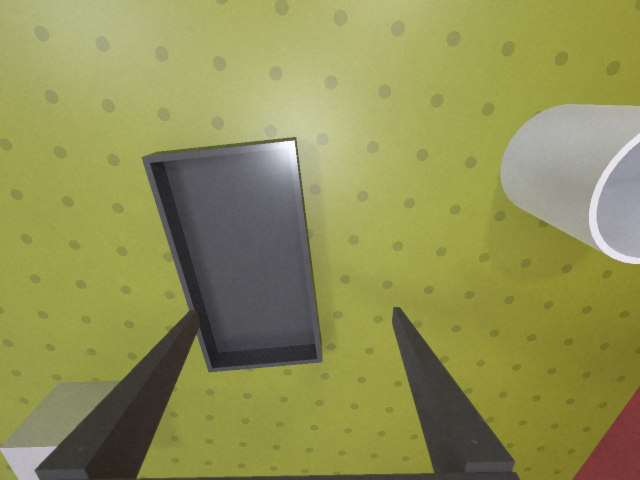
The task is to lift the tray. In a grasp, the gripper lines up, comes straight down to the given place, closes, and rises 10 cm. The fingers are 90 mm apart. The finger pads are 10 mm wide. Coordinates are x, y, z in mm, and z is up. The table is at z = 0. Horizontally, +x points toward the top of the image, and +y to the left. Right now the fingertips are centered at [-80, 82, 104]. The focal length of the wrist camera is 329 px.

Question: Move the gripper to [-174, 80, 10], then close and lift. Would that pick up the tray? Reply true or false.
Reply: true
